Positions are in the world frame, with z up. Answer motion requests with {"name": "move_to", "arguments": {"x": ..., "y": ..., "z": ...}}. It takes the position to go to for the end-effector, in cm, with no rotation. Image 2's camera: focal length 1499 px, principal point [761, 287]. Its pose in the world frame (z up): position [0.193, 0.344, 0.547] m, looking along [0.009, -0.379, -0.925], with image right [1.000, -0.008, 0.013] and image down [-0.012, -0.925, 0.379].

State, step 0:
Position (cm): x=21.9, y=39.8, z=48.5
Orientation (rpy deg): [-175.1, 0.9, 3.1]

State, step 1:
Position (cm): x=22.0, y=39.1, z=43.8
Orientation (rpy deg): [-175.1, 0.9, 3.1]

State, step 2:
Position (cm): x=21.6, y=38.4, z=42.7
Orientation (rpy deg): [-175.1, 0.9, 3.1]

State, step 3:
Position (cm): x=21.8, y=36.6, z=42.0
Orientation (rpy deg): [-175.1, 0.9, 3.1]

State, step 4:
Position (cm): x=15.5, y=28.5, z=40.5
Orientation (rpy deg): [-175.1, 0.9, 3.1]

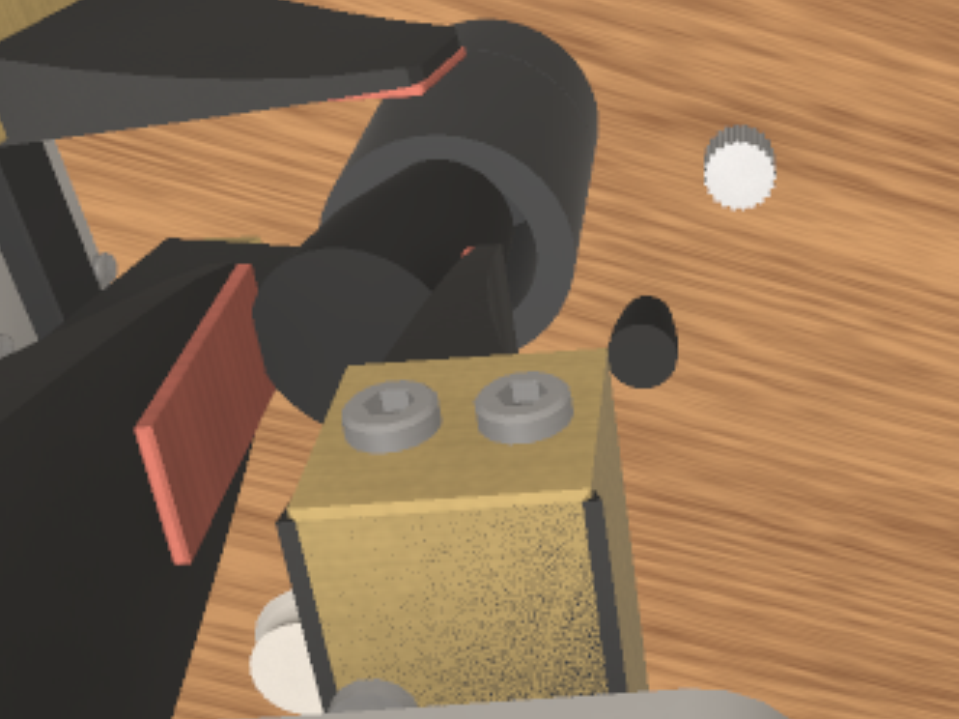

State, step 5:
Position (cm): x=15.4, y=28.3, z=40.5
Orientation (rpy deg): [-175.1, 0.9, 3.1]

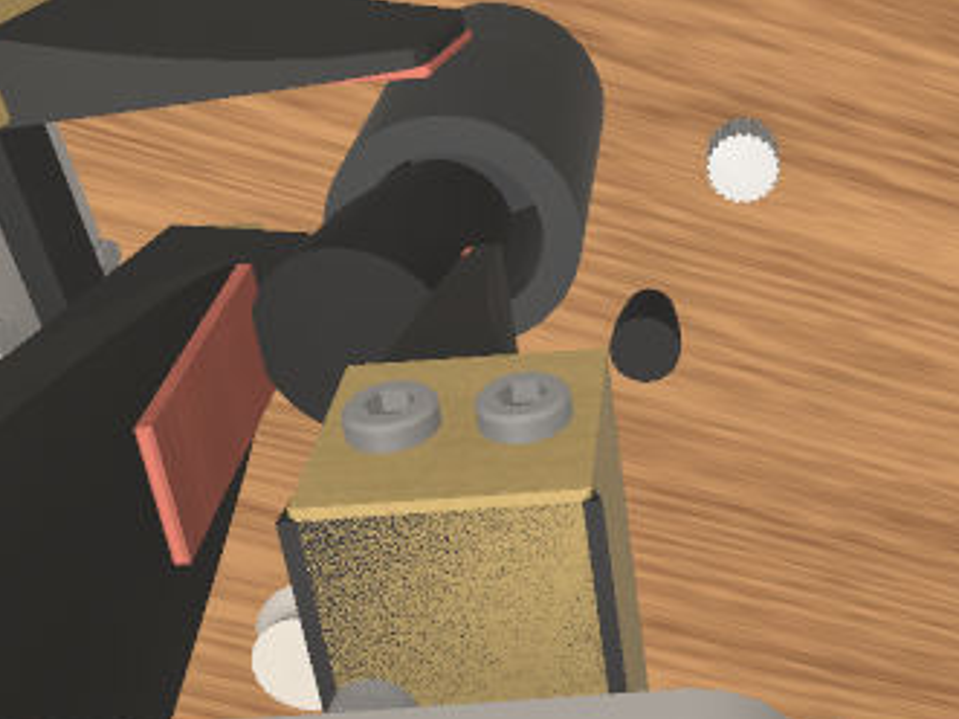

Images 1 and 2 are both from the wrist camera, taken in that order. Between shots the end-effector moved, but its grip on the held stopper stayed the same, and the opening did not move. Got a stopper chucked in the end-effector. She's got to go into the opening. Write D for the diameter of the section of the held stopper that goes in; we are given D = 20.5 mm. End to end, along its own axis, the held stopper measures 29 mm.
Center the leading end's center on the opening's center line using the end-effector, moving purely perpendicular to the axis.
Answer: {"name": "move_to", "arguments": {"x": 15.4, "y": 28.0, "z": 40.5}}

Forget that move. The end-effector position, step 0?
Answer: x=21.9, y=39.8, z=48.5
